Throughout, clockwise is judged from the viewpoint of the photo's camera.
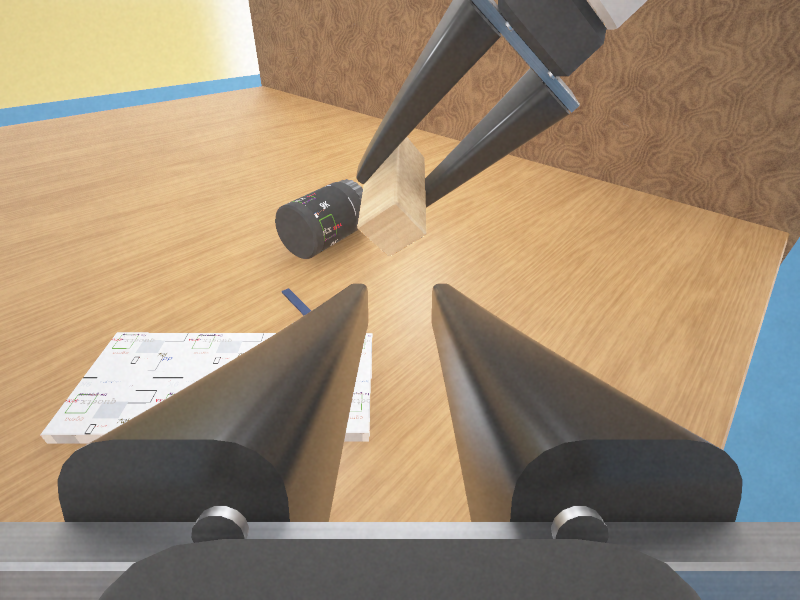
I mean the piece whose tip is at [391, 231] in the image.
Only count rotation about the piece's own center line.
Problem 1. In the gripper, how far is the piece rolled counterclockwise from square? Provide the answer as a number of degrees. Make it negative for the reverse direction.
-11
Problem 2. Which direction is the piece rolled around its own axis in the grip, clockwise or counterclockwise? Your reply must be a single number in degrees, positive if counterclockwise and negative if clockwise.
-11
